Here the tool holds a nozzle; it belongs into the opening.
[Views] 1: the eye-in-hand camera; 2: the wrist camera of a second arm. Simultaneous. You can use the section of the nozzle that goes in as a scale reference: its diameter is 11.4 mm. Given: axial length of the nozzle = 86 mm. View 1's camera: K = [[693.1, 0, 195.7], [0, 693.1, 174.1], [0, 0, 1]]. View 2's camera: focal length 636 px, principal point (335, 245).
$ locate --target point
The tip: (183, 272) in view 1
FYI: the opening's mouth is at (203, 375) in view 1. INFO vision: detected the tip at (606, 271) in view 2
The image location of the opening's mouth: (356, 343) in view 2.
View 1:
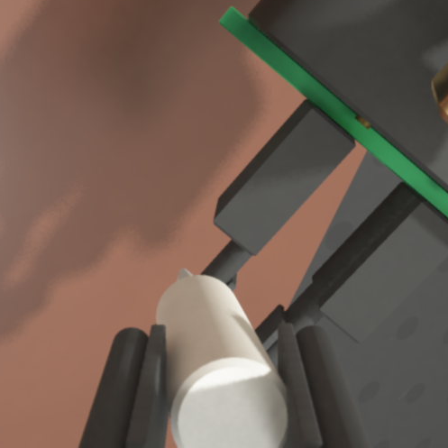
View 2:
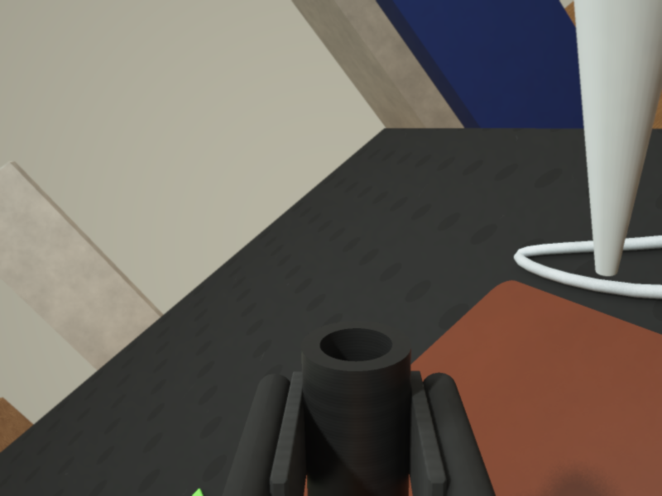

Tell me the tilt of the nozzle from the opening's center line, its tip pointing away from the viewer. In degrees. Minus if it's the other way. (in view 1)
+2.6

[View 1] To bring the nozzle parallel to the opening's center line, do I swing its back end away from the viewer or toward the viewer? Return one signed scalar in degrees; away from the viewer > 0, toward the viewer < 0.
+2.6

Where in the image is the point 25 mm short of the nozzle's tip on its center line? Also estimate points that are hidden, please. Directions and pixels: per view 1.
(192, 299)

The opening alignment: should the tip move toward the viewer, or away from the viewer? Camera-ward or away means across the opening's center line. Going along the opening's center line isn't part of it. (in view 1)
Away

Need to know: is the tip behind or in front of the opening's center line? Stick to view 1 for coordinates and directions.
In front

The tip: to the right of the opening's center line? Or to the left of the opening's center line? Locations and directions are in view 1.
Left

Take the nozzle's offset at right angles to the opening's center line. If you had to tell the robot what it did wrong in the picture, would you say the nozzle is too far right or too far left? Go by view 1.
I'd say it's too far left.

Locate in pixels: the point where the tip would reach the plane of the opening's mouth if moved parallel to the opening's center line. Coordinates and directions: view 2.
(587, 438)

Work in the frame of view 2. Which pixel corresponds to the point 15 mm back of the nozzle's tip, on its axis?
(616, 142)

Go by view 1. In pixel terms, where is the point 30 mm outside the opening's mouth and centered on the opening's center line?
(200, 424)

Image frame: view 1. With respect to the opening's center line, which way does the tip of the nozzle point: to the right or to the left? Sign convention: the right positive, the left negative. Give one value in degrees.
-7.3

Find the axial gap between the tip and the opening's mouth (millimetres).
22.1

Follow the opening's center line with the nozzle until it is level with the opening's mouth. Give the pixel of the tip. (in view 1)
(186, 251)

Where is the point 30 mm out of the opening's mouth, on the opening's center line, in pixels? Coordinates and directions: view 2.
(353, 163)
